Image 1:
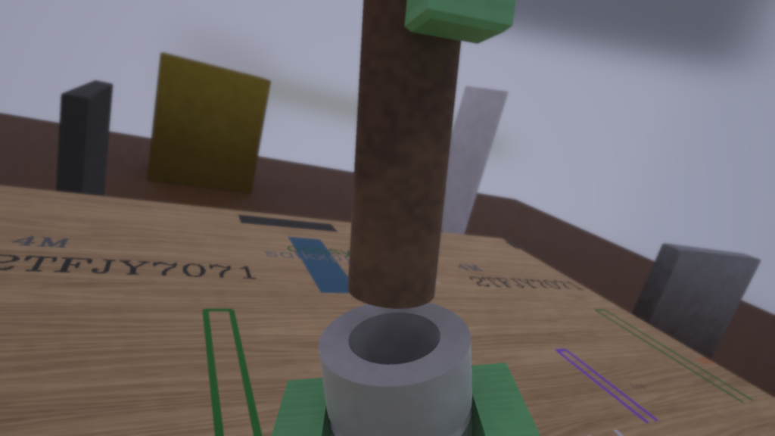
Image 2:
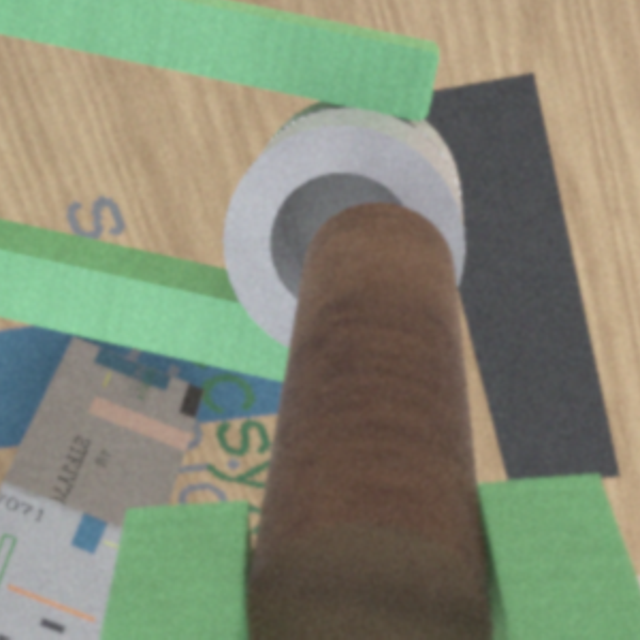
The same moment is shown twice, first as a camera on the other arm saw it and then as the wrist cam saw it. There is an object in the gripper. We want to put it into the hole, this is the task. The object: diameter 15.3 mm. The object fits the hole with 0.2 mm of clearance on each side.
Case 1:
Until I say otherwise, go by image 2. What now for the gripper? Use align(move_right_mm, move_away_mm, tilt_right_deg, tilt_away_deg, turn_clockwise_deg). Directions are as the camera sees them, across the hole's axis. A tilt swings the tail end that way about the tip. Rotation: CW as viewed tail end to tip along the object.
align(-4.2, 0.0, -4, -8, 0)

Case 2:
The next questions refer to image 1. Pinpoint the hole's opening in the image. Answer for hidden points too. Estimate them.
(394, 335)

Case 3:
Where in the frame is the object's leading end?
(391, 289)

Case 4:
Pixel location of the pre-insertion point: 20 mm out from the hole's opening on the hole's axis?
(385, 225)

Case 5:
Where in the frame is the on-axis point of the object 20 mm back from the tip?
(400, 176)

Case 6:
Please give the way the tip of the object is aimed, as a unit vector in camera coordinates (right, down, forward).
[-0.07, 0.97, 0.23]

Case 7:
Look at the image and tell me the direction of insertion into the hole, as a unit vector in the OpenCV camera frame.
[0.07, 0.95, 0.29]

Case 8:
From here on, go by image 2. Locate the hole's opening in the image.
(343, 245)

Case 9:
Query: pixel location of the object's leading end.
(378, 272)

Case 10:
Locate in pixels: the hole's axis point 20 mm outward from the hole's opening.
(326, 305)

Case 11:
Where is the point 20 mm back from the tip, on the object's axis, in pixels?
(375, 377)

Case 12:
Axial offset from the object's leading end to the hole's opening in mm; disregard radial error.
6.6 mm

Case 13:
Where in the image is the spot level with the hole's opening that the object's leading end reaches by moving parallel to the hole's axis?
(381, 254)

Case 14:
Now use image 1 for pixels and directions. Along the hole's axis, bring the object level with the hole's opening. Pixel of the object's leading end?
(393, 322)
